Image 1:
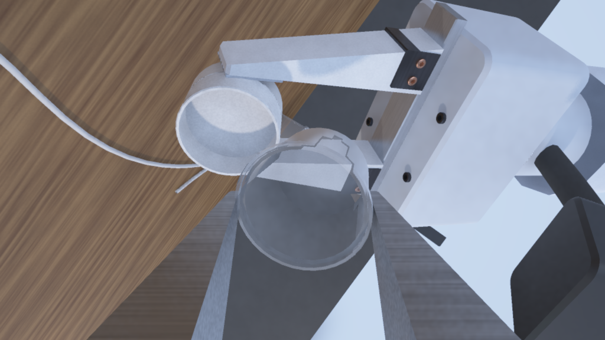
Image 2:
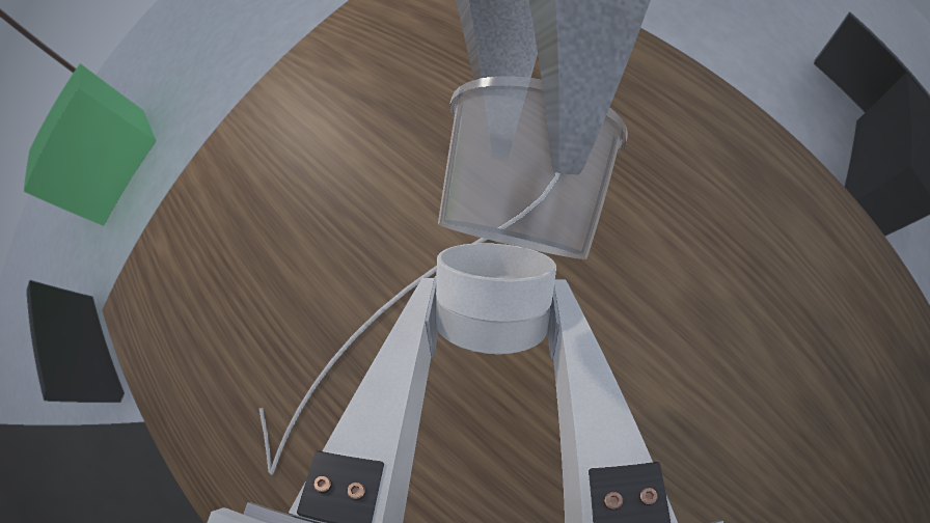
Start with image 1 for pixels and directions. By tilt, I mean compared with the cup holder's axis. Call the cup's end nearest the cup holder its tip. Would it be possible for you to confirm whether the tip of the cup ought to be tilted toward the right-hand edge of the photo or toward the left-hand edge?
It ought to be tilted toward the left-hand edge.

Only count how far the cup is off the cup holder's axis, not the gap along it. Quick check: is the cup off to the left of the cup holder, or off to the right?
It's off to the right.

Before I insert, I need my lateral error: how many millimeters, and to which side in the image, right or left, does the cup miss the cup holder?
34.4 mm, right

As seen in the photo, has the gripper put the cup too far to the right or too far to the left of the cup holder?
It has put it too far to the right.

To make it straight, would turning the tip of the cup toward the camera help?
Yes

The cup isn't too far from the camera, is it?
Yes, it is.

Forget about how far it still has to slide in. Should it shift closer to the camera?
Yes

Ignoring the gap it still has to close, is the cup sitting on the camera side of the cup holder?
No
